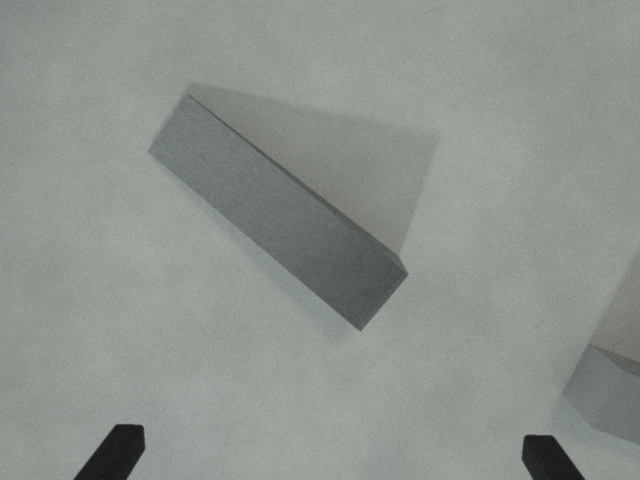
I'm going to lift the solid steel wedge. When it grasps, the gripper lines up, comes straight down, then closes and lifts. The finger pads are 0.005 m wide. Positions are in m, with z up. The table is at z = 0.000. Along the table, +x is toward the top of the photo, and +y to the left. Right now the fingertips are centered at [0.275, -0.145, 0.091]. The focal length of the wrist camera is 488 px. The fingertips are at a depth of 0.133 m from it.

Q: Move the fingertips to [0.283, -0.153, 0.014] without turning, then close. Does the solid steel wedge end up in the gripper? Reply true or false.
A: false

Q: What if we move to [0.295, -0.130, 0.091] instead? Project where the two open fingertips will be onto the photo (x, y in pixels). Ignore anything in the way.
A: [83, 371] and [468, 380]

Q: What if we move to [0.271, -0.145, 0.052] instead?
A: [187, 382] and [479, 389]

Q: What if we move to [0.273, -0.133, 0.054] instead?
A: [149, 379] and [444, 386]

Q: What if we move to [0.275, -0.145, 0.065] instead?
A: [175, 390] and [491, 397]
